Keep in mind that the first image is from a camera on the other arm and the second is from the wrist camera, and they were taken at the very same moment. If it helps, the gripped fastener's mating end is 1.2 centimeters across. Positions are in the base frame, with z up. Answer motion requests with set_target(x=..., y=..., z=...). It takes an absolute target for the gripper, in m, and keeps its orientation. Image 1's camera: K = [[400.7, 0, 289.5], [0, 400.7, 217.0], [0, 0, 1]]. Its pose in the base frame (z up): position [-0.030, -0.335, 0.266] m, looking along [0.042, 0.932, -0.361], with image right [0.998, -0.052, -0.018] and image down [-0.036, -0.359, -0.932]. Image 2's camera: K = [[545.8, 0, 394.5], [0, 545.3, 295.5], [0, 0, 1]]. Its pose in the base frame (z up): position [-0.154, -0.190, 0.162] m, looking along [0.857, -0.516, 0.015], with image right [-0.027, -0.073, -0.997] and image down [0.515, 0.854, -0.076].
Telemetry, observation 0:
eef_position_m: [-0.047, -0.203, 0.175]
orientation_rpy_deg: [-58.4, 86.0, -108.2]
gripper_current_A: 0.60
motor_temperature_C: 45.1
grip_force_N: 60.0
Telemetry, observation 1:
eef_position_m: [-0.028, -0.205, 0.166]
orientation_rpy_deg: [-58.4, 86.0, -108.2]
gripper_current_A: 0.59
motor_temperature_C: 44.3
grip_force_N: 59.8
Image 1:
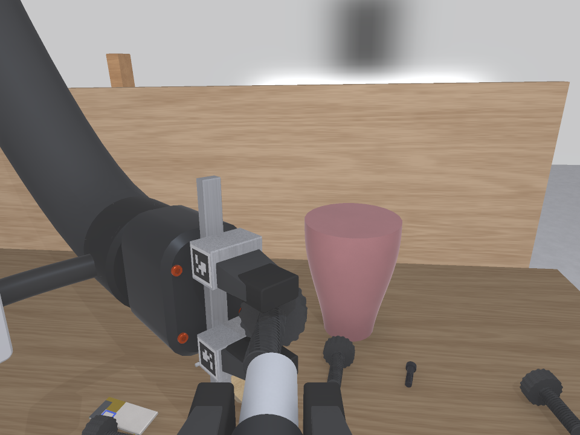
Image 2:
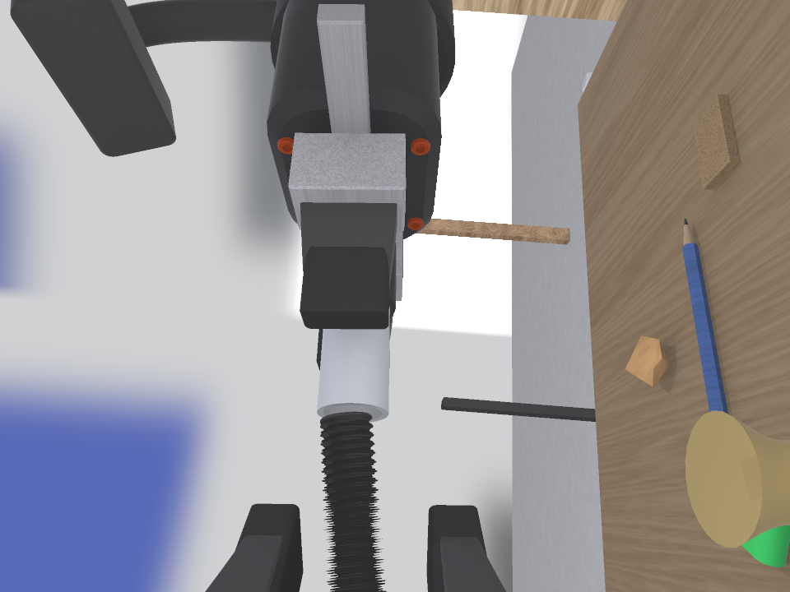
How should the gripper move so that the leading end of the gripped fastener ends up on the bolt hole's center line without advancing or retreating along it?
set_target(x=-0.024, y=-0.205, z=0.165)

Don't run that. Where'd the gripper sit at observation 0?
[-0.047, -0.203, 0.175]
